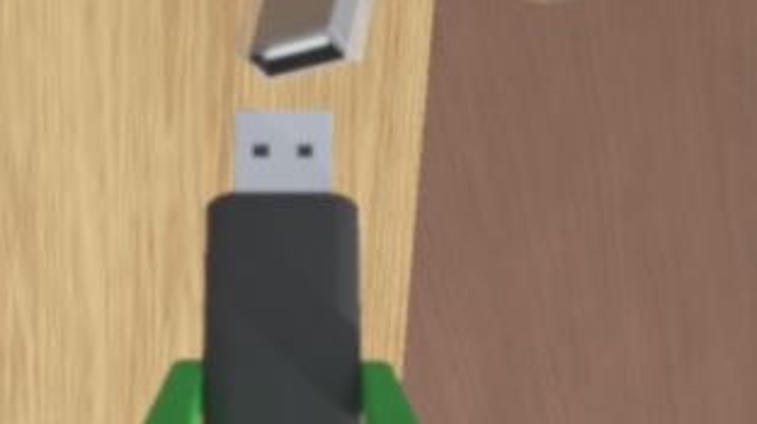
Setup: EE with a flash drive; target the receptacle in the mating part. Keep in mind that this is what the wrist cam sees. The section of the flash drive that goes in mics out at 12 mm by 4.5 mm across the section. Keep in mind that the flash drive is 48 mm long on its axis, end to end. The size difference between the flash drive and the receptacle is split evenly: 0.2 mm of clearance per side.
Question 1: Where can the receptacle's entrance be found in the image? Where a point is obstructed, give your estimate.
[296, 57]
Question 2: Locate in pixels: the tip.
[282, 118]
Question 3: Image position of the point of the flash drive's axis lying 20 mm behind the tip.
[282, 267]
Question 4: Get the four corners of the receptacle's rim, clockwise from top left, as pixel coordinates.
[246, 56], [326, 35], [347, 58], [267, 78]
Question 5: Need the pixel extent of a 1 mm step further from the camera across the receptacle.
4.7
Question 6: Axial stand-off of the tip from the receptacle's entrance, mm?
9.2 mm
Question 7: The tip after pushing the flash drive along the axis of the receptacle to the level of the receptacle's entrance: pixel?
[297, 57]
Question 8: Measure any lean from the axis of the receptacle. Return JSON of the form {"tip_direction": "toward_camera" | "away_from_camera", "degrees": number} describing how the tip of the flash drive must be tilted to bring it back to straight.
{"tip_direction": "away_from_camera", "degrees": 3}
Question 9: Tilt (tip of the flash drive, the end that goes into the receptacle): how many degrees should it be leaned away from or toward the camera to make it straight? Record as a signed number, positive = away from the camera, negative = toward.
3°
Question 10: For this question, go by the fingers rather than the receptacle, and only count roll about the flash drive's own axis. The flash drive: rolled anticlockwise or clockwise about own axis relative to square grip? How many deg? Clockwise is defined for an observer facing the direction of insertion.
0 degrees
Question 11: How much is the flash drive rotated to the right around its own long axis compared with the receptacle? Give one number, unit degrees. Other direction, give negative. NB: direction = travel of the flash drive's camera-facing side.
35
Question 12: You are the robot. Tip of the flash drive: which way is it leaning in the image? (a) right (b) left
b
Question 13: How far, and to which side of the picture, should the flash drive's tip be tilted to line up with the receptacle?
11° to the right
